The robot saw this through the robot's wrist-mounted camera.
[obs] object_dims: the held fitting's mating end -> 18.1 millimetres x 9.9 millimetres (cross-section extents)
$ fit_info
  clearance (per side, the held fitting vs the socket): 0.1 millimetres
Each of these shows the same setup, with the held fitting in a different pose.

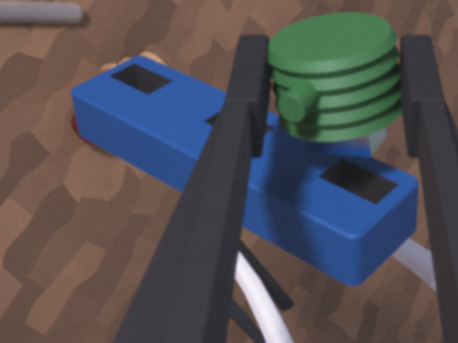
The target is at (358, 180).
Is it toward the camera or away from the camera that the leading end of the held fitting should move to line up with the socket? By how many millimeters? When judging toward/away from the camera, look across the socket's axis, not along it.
4.1 mm toward
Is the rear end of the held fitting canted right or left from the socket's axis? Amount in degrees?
8 deg left
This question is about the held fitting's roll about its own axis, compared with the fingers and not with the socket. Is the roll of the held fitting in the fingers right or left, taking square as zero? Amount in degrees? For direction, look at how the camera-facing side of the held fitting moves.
26 deg left
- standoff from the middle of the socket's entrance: 8.3 mm

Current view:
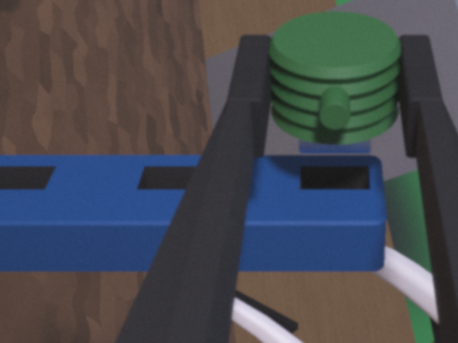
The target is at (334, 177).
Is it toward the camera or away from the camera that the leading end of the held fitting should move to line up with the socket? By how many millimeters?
0.0 mm
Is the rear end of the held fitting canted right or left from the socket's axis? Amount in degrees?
0 deg
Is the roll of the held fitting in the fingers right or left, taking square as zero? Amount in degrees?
0 deg
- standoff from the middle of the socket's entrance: 11.2 mm

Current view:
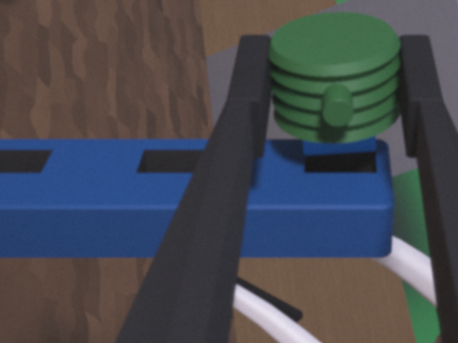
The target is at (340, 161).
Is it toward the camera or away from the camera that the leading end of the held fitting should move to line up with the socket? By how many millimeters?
2.7 mm toward
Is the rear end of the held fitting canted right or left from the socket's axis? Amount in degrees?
3 deg left
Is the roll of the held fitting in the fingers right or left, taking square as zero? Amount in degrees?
2 deg right
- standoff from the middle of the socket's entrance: 3.7 mm

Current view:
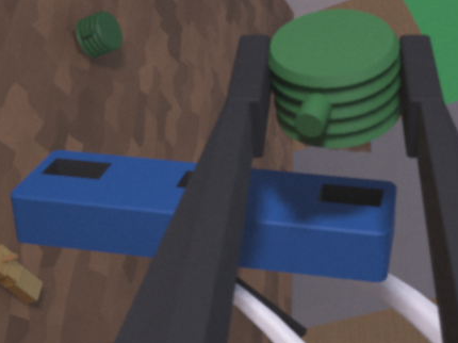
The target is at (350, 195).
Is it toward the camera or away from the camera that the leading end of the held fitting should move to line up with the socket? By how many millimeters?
16.7 mm away
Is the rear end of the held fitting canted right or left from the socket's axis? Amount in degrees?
6 deg left
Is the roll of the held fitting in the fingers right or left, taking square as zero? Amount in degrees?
15 deg left
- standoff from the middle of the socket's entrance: 26.9 mm

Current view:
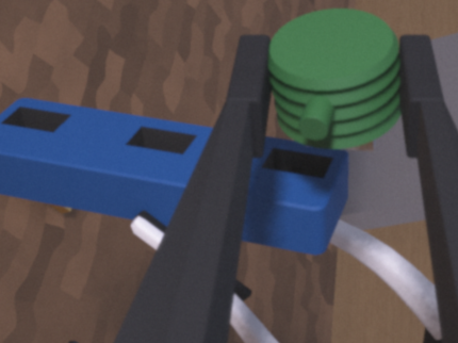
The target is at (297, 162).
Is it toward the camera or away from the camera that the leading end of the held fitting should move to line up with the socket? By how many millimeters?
12.1 mm away
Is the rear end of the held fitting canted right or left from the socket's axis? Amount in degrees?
6 deg left
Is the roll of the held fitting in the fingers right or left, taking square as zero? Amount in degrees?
13 deg left
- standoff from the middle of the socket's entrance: 16.8 mm
